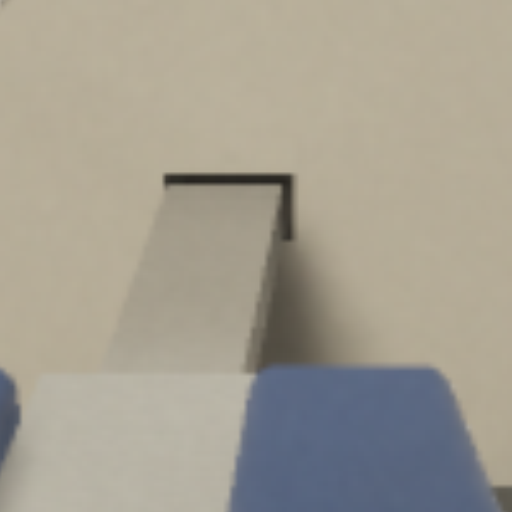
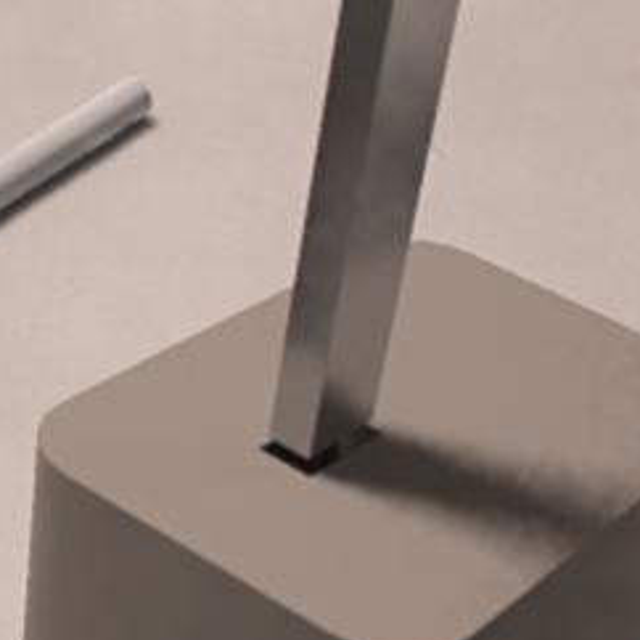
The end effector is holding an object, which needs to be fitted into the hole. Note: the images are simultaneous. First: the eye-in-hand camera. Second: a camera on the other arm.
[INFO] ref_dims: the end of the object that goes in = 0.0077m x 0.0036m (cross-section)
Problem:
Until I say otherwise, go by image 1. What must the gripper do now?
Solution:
It's lined up and straight, so slide it straight in.
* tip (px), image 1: [225, 210]
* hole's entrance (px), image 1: [229, 206]
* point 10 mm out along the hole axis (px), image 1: [220, 243]
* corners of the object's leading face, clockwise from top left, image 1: [166, 184], [282, 184], [283, 236], [168, 236]
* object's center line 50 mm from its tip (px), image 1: [162, 436]
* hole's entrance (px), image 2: [321, 440]
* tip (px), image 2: [321, 427]
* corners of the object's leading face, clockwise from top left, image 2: [268, 436], [333, 397], [373, 419], [309, 458]
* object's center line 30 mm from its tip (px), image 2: [399, 10]
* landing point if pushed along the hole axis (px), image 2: [318, 441]
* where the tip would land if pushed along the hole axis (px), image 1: [226, 206]
